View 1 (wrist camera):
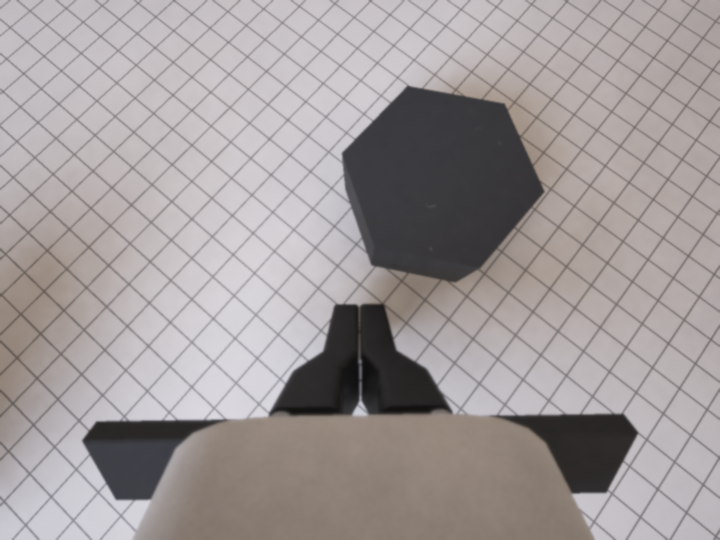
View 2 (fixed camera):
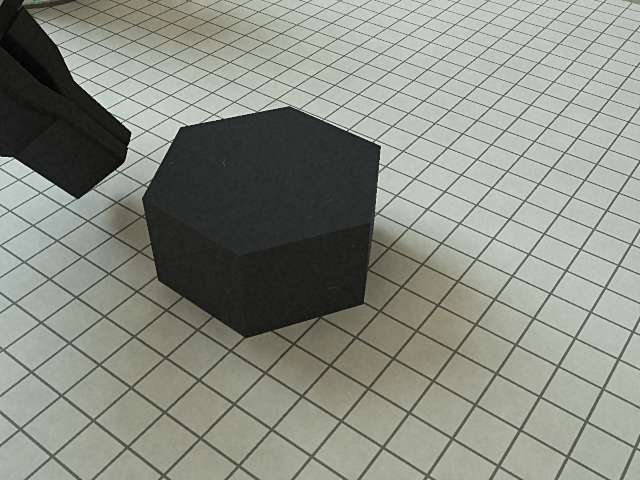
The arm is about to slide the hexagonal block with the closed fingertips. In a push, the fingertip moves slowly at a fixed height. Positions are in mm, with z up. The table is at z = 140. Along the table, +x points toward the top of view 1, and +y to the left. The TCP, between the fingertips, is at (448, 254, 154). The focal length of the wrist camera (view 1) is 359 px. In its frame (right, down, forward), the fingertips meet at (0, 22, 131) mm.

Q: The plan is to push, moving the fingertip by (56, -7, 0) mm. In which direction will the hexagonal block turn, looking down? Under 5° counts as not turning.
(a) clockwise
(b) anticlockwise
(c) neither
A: a
